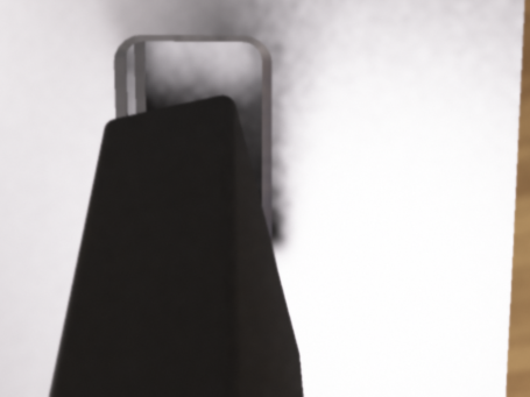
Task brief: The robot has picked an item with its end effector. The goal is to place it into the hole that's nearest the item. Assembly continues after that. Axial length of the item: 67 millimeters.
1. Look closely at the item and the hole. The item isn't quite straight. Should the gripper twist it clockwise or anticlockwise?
clockwise
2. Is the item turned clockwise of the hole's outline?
No.
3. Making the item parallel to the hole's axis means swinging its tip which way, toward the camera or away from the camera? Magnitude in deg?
Away, 2.0 deg
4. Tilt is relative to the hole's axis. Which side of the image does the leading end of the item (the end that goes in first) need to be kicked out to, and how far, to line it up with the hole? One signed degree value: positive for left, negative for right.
-2.7°
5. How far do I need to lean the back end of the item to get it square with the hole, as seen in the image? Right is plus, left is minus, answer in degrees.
-2.7°
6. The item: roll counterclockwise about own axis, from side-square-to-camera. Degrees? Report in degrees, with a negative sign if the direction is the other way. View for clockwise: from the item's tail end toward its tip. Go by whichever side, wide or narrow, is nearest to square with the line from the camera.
15.4
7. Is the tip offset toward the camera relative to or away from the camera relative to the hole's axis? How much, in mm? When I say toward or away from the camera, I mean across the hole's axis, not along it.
0 mm
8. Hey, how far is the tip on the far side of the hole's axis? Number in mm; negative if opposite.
0
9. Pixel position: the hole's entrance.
(194, 186)
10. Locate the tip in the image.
(204, 242)
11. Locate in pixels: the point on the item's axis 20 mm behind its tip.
(200, 372)
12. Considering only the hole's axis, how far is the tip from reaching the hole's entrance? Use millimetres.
11 mm
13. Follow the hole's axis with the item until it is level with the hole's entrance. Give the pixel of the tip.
(211, 192)
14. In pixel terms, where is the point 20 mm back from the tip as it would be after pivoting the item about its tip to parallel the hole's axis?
(189, 362)
